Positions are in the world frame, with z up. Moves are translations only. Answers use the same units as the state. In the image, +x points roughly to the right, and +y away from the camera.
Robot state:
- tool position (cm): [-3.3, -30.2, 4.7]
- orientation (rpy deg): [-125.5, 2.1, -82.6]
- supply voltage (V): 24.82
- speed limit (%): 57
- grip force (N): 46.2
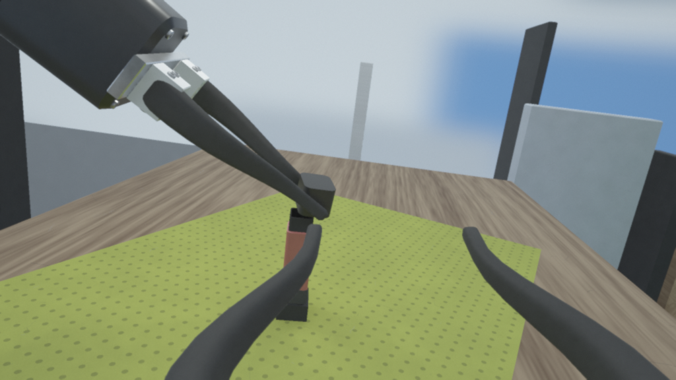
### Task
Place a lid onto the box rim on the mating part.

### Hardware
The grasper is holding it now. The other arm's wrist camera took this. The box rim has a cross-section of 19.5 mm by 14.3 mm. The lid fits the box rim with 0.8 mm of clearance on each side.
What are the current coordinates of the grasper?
[-3.3, -30.2, 4.7]
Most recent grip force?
46.2 N
